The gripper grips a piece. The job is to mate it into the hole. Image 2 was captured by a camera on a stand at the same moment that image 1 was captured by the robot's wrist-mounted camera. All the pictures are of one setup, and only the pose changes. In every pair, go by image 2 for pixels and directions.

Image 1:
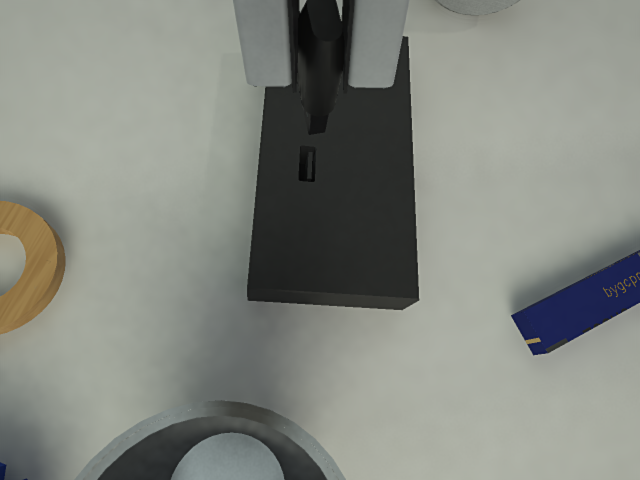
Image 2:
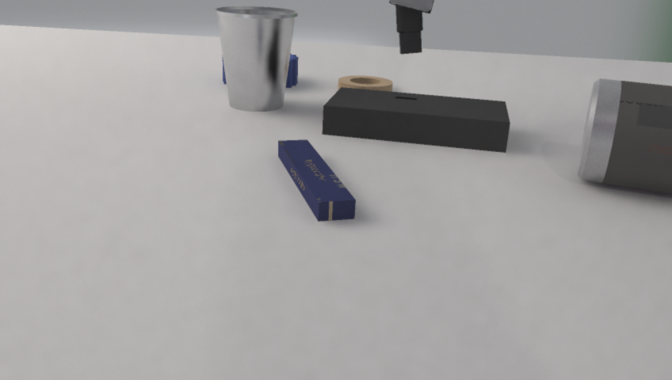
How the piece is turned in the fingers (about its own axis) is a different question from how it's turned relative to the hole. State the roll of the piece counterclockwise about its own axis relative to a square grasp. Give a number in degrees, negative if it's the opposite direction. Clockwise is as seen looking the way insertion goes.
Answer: +12.5
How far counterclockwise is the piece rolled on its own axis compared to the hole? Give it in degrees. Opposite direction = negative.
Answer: +14.6
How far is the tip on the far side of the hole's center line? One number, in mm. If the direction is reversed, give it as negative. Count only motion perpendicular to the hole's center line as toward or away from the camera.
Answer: +1.7
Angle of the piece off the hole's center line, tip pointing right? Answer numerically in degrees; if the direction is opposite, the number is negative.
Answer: +7.6
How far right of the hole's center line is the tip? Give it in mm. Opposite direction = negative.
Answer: +0.6
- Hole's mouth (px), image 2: (405, 98)
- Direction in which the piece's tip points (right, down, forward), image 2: [0.08, 0.96, 0.28]

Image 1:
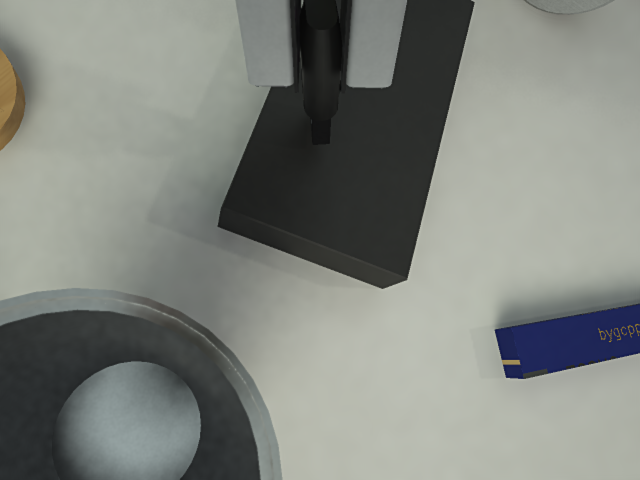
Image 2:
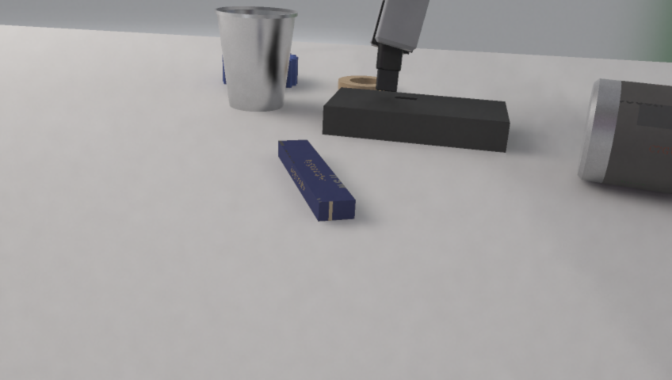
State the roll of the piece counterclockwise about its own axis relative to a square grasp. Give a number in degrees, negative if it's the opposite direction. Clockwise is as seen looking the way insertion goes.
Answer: +5.1
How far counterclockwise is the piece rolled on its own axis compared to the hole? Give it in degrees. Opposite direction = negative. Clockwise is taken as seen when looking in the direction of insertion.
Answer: +21.4
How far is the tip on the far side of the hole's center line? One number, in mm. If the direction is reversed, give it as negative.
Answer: +1.1
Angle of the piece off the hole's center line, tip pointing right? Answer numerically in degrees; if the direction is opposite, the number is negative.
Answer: -1.5
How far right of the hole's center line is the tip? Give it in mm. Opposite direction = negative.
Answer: -11.8
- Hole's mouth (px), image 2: (405, 98)
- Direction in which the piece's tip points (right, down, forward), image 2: [-0.10, 0.99, 0.10]

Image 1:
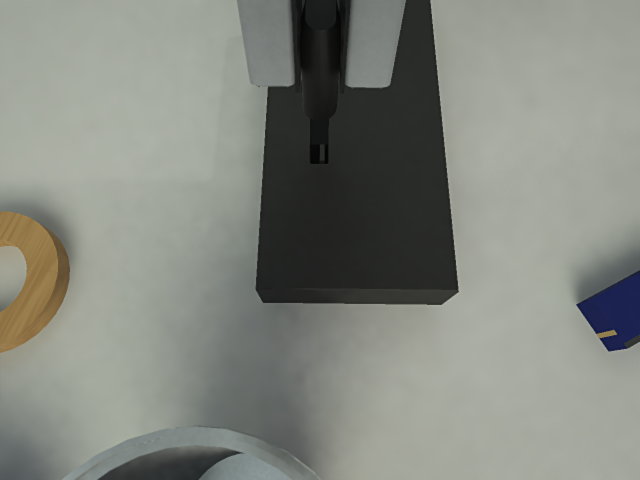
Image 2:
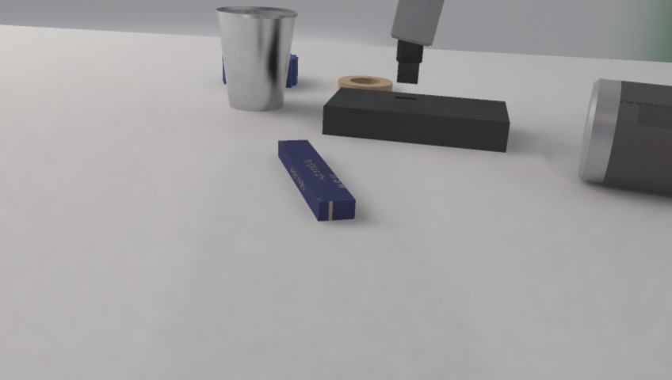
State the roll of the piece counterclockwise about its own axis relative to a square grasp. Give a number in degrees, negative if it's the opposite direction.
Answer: 0.0
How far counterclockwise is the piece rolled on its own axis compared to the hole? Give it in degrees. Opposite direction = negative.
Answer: 0.0
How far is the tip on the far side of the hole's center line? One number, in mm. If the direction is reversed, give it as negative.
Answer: 0.0
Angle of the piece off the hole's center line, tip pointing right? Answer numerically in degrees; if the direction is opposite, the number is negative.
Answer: 0.0
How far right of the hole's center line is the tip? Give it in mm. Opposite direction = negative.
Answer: 0.0
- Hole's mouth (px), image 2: (405, 98)
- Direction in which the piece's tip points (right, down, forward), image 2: [-0.05, 0.93, 0.36]
